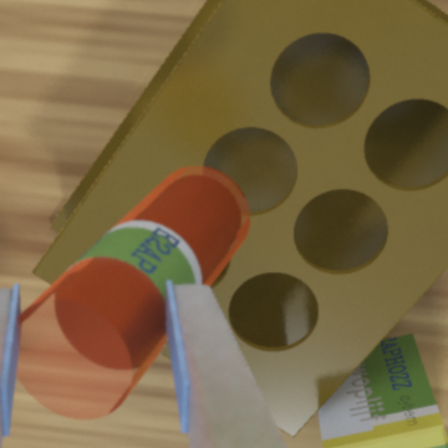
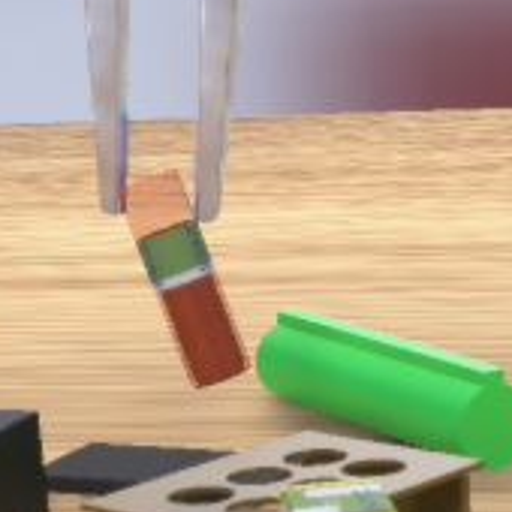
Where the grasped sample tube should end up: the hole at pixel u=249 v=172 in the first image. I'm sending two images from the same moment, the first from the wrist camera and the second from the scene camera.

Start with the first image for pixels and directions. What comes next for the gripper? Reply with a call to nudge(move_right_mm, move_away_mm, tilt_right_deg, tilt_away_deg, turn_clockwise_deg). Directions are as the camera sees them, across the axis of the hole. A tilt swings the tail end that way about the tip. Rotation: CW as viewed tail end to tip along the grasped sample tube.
nudge(7.3, 2.3, 17, 1, 0)
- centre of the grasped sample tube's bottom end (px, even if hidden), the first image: [203, 211]
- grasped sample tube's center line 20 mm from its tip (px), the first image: [157, 262]
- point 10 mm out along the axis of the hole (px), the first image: [251, 193]
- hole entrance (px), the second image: [259, 476]
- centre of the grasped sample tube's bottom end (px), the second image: [222, 377]
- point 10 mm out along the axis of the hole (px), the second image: [256, 434]
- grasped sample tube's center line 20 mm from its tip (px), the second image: [191, 296]
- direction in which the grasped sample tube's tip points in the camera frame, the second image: [0.34, 0.91, 0.26]
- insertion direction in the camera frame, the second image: [0.06, 0.95, 0.32]
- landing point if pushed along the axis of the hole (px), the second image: [230, 474]
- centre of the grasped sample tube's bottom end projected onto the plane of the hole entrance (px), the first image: [205, 160]
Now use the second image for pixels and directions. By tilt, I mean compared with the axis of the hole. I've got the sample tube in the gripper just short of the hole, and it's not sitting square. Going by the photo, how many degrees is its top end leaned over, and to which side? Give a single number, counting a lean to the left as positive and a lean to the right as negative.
16°
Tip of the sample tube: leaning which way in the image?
Right
